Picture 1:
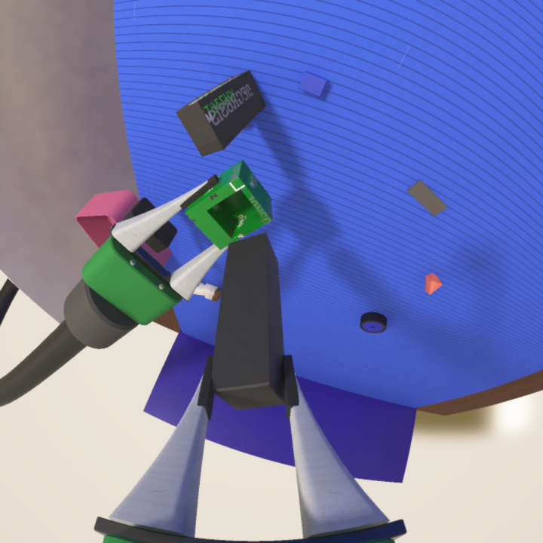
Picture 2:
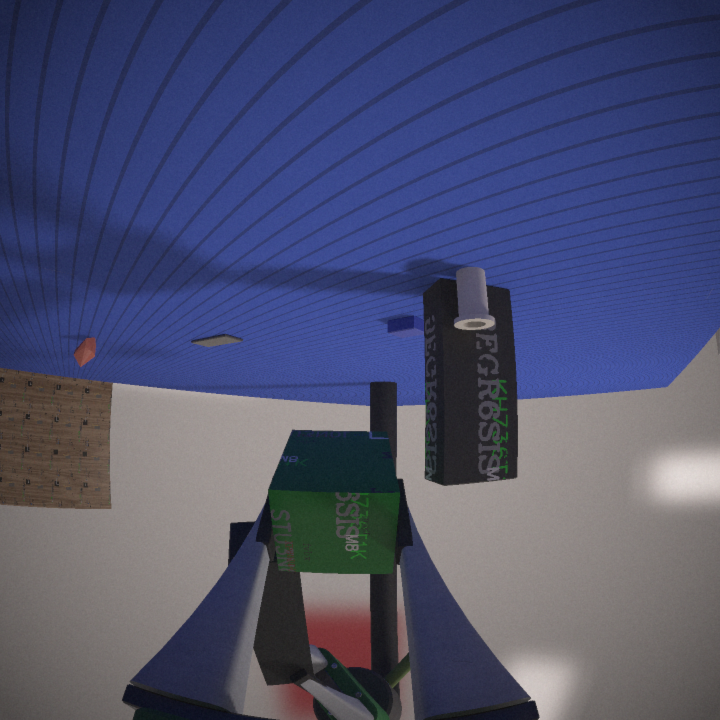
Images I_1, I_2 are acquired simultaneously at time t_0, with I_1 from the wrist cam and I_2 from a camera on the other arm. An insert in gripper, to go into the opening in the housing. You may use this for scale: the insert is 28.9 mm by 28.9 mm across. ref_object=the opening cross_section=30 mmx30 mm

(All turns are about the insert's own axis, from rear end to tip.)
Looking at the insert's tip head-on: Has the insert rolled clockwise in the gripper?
Yes
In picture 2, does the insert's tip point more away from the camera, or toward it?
Toward
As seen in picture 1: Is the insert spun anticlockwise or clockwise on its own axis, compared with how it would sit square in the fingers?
Anticlockwise
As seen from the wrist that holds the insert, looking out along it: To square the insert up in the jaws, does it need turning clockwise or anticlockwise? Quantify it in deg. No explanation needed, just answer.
Clockwise, 20°
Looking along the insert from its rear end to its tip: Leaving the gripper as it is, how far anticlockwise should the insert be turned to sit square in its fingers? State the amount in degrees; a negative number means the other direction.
-20
